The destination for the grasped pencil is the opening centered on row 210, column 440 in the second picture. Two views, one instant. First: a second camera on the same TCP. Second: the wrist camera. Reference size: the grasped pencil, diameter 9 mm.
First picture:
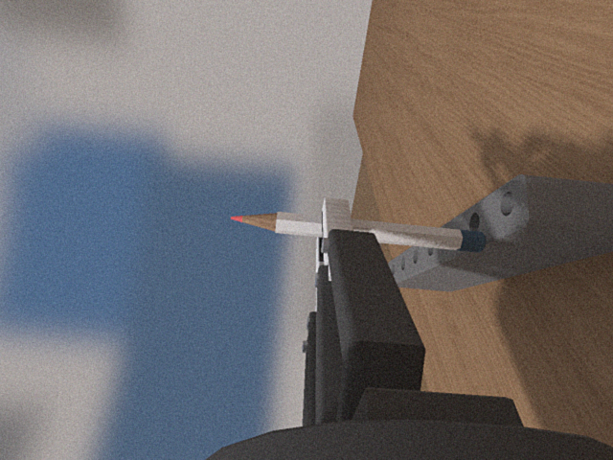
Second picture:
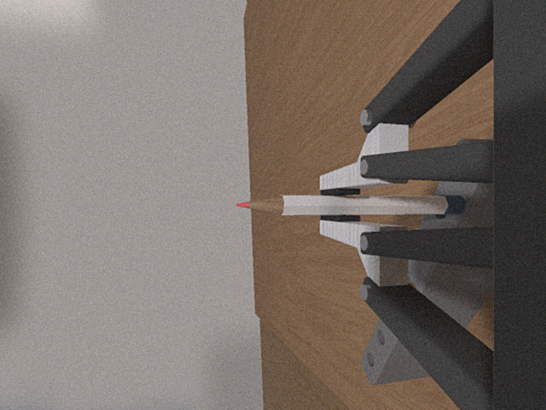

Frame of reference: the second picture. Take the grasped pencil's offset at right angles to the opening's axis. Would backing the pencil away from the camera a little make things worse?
No
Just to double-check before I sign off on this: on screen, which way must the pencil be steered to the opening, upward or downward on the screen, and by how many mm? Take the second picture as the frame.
Downward, 2.4 mm
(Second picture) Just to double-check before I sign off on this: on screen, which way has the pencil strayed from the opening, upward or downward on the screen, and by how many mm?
Upward, 2.4 mm
